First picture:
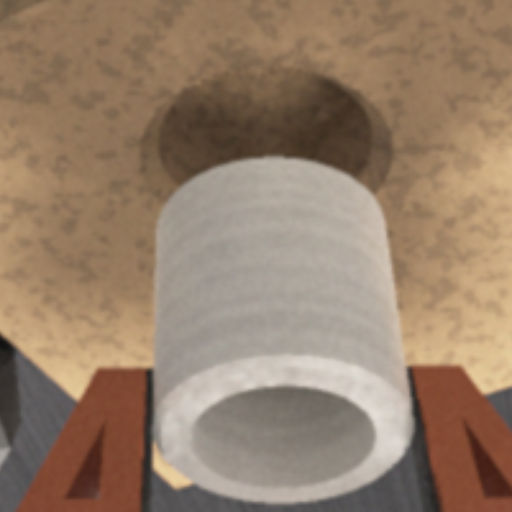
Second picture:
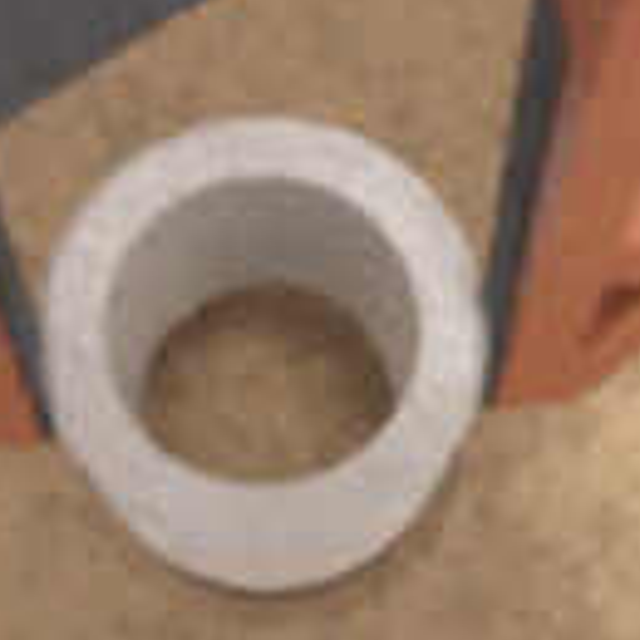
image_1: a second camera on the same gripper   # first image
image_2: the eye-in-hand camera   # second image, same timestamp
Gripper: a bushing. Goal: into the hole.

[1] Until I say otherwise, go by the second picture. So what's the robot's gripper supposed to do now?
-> It's lined up and straight, so guide it straight in.
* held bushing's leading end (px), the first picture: x=270, y=234
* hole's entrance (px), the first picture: x=265, y=157
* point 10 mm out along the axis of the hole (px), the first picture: x=270, y=229
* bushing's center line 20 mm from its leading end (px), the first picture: x=280, y=406
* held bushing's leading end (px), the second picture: x=267, y=406
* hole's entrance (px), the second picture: x=270, y=431
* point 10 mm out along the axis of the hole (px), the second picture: x=268, y=407
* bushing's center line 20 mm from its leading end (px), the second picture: x=262, y=339
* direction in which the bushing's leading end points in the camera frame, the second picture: [0.03, 0.25, 0.97]
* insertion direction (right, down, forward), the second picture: [0.03, 0.25, 0.97]
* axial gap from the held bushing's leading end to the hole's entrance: 11 mm
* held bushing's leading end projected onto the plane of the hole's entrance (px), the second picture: x=269, y=432
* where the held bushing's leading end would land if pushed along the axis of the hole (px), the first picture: x=265, y=158
